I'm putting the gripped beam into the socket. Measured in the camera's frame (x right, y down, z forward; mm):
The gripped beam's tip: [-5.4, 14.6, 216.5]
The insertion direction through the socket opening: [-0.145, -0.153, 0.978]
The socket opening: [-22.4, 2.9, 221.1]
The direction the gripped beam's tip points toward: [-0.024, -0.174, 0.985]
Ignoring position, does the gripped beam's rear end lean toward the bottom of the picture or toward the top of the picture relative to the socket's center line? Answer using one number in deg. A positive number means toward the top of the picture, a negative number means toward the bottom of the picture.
-1
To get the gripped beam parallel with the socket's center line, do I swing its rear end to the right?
yes
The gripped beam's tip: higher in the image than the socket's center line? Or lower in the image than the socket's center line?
lower
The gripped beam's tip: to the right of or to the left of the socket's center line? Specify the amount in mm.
right, 15.9 mm
